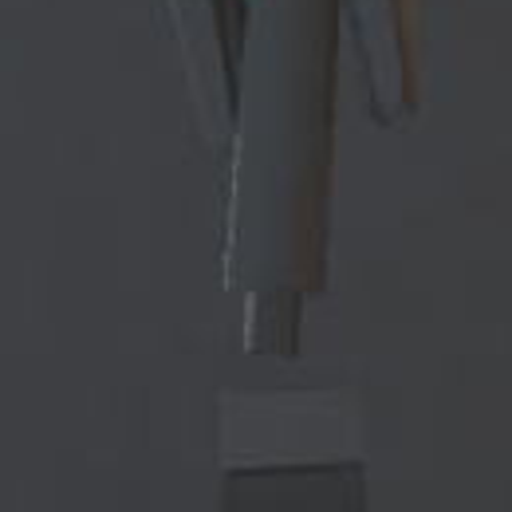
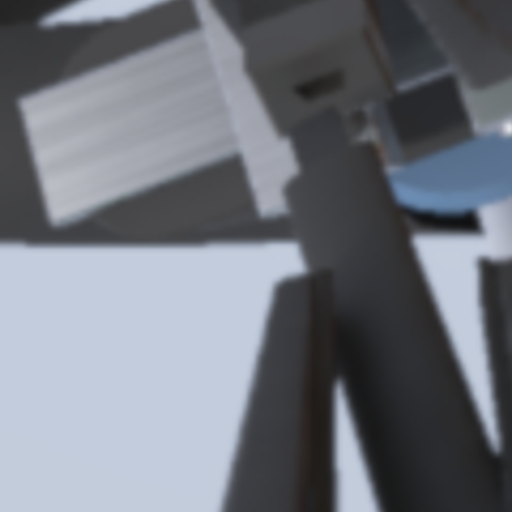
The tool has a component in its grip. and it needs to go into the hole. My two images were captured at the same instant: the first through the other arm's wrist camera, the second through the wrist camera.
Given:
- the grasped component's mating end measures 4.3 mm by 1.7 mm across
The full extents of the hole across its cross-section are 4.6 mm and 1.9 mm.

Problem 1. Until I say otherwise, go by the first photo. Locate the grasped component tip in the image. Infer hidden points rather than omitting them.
x=270, y=354
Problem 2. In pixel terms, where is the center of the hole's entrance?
x=288, y=397
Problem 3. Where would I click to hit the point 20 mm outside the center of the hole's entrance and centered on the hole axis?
x=275, y=160
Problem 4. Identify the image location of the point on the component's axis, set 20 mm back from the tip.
x=286, y=114
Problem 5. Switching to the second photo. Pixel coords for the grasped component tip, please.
x=313, y=123
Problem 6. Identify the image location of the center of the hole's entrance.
x=322, y=86
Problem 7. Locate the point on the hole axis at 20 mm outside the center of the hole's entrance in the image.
x=350, y=273
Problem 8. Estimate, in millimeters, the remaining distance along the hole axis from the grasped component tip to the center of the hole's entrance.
3.4 mm
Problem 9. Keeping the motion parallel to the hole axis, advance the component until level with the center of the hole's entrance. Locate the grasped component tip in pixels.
x=309, y=95
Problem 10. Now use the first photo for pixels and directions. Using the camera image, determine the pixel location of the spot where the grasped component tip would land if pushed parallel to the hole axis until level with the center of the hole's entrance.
x=272, y=397
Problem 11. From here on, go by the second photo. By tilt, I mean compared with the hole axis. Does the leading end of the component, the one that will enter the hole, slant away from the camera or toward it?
toward
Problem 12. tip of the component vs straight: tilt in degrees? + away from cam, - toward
-4°
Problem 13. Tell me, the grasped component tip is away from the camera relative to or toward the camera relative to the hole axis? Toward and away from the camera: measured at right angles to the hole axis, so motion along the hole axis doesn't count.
Away
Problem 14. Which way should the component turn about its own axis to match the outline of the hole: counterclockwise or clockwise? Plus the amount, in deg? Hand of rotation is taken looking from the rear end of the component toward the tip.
4° clockwise
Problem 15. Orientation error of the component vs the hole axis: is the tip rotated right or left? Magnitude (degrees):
8° left
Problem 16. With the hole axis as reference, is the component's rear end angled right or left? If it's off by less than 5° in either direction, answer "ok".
Right
